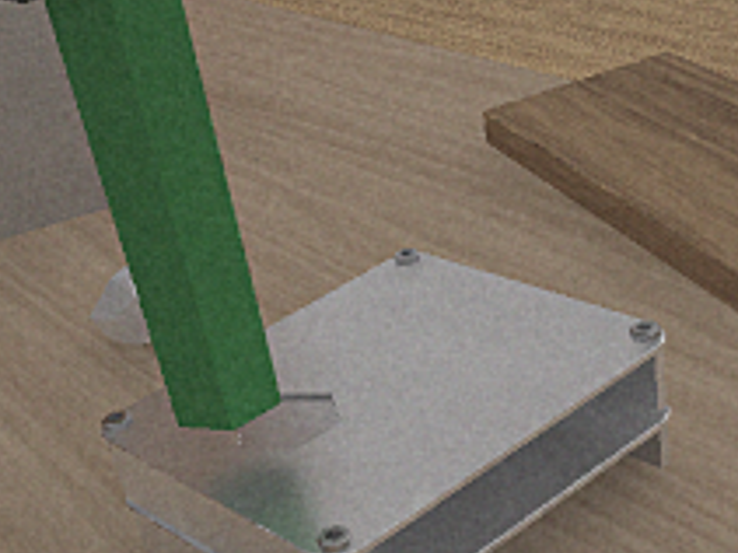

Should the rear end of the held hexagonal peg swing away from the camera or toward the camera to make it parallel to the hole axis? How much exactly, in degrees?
away, 3 degrees
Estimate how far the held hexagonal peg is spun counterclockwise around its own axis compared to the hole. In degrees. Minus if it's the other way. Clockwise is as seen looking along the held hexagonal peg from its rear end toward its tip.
-3
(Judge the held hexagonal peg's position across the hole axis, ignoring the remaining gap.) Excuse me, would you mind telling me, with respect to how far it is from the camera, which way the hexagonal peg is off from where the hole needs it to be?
Too near the camera
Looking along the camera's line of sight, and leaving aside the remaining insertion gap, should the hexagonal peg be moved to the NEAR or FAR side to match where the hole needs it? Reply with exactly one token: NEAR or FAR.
FAR
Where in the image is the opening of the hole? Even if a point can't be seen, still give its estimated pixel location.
(287, 420)
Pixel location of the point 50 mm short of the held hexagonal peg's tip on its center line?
(166, 182)
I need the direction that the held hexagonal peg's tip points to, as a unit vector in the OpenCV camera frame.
[0.15, 0.73, 0.67]
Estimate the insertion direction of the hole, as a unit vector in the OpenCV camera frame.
[0.18, 0.75, 0.63]
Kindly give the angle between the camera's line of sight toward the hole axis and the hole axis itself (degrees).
60 degrees
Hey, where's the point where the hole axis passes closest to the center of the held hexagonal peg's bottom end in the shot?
(276, 378)
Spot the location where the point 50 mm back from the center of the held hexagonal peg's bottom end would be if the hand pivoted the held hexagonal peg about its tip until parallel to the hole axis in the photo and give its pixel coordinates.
(162, 179)
